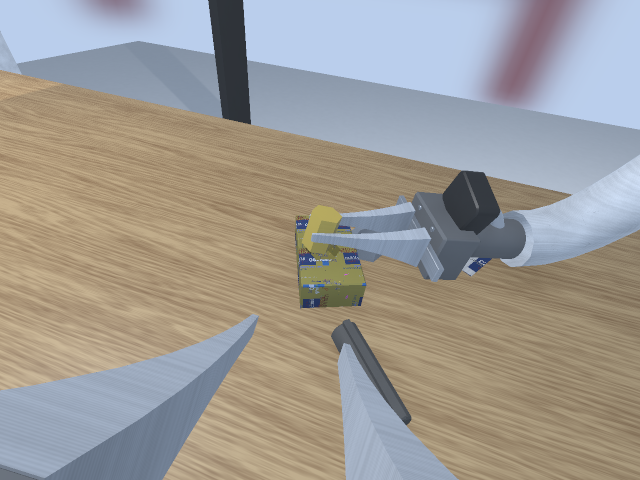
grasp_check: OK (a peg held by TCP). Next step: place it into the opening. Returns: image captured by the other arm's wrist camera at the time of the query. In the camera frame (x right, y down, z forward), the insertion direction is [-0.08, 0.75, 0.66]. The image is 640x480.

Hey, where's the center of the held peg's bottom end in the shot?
(316, 244)
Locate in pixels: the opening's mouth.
(323, 248)
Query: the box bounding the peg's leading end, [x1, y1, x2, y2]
[302, 235, 329, 253]
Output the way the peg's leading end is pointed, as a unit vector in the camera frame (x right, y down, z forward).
[-0.29, 0.77, 0.57]
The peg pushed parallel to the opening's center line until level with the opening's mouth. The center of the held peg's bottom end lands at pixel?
(315, 247)
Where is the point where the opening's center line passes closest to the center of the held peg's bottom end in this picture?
(323, 245)
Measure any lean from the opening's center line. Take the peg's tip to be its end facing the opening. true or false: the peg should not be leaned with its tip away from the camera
false
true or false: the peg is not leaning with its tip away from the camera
true
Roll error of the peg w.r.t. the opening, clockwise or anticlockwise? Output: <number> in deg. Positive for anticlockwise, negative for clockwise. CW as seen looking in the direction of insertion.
0
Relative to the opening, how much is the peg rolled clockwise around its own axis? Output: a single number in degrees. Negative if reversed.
0
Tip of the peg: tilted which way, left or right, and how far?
12° to the left
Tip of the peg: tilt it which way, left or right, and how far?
12° to the right
